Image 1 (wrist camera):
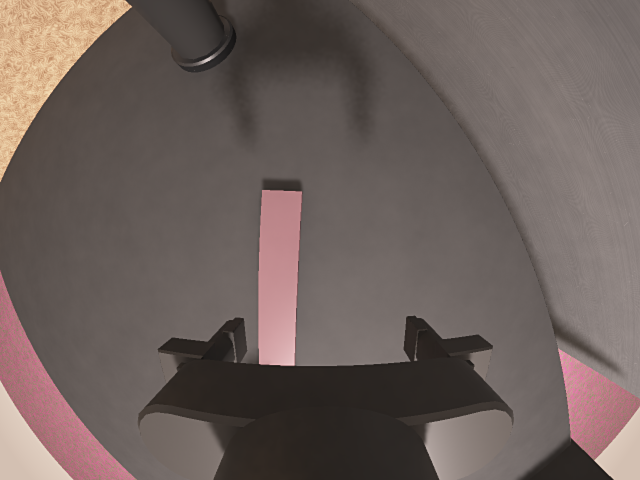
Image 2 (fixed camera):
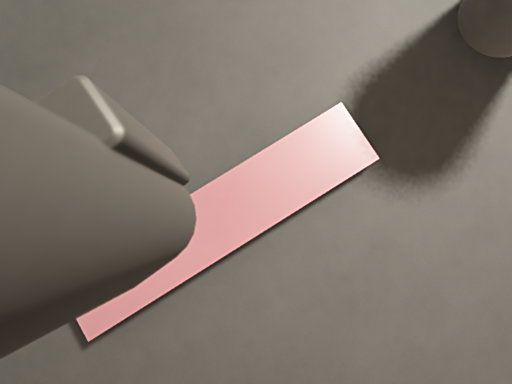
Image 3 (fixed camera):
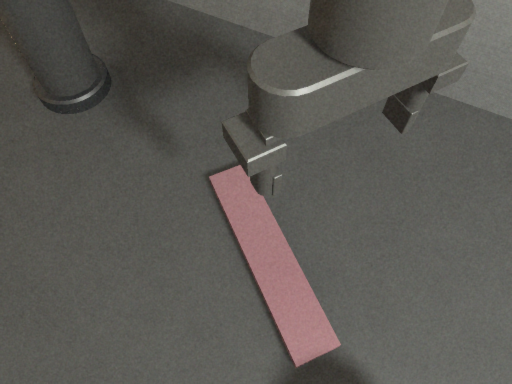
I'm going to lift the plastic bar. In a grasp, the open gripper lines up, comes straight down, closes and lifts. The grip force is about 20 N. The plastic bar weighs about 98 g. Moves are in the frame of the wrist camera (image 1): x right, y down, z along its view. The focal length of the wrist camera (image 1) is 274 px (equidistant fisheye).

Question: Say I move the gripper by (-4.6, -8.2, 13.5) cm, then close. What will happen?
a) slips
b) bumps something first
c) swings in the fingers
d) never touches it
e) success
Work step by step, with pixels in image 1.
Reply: Open fingertips: (236, 220) and (326, 218)
Their height above the table: 0.4 cm
Way in: clear.
The fingers overlap it by 0.8 cm from their tips.
Width at the pads: 4.4 cm
Once gripped, the pads press on it head-on.
Weight: about 98 g
Center of mass: (278, 284), 7.2 cm horizontally from the middle of where it's gripped
The pads can hold that.
Answer: e

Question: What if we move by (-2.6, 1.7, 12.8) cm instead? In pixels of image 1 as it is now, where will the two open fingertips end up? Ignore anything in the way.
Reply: (253, 309) and (344, 310)

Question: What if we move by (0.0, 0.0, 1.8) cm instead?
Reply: (252, 326) and (397, 325)

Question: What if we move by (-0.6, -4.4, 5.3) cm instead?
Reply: (253, 259) and (379, 258)

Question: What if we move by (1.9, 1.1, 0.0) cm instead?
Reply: (276, 352) and (431, 346)

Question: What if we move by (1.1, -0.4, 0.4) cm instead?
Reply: (263, 327) and (419, 324)

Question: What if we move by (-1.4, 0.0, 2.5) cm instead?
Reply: (235, 322) and (375, 323)

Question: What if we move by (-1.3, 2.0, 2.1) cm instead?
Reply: (238, 349) and (377, 350)

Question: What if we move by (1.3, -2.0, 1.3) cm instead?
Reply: (268, 301) and (419, 298)
